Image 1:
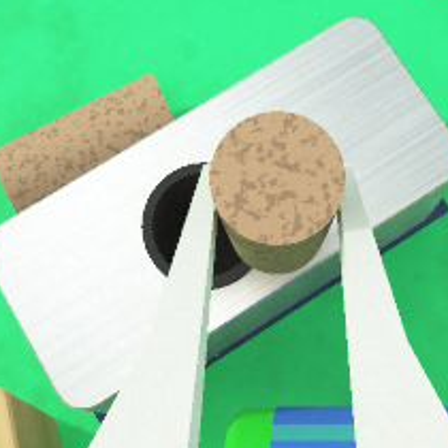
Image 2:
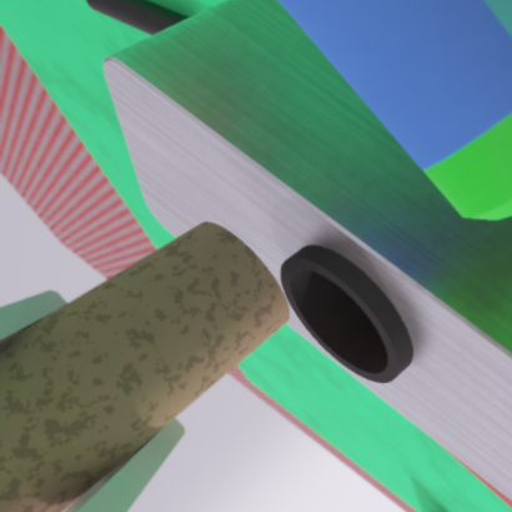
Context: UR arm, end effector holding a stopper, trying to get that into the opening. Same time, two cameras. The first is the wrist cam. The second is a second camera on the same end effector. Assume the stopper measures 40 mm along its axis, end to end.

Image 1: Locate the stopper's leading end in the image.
[277, 225]

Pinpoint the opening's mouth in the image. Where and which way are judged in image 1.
[204, 224]

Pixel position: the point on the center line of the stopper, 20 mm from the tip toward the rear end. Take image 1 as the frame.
[277, 203]

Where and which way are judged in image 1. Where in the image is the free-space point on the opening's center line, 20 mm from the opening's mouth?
[197, 202]

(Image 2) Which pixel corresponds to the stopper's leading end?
[243, 274]

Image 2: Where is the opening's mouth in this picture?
[338, 323]

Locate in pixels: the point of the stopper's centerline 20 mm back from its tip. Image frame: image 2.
[112, 369]

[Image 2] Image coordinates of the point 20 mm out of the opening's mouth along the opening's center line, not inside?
[227, 415]

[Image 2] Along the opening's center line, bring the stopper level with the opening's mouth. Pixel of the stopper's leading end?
[281, 247]

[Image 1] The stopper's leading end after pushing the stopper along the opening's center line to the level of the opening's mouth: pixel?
[277, 232]

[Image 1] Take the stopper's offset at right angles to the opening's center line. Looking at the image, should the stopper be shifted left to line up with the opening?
Yes

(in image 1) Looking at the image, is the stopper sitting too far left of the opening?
No

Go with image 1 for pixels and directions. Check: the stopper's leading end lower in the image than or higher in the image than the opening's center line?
Lower

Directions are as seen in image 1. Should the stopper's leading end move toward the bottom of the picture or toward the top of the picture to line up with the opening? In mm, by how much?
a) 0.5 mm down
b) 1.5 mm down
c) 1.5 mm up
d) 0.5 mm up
c
